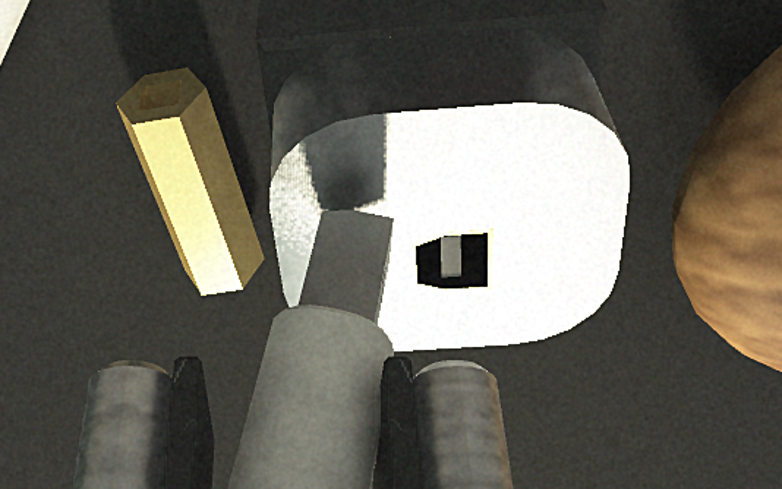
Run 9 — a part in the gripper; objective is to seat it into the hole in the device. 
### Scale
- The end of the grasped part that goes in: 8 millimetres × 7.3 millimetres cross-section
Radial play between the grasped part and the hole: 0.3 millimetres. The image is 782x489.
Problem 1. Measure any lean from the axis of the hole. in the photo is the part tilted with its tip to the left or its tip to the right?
right

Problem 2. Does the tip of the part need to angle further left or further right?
Further left

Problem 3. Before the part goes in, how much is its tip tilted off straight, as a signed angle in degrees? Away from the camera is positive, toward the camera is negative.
-10°

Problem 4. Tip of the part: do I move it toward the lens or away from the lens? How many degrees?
Away from the lens, 10°

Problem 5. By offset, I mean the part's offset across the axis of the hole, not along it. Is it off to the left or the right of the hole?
left

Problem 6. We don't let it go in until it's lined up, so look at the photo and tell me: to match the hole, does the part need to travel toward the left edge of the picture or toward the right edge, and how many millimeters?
Toward the right edge, 9.6 mm

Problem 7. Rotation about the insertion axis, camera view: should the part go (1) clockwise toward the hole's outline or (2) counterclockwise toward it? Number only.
2

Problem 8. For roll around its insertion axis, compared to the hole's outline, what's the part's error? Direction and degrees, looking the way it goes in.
Clockwise 6°

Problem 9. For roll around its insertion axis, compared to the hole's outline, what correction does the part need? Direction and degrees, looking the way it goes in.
Counterclockwise 6°

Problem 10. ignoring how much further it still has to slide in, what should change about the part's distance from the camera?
make it farther
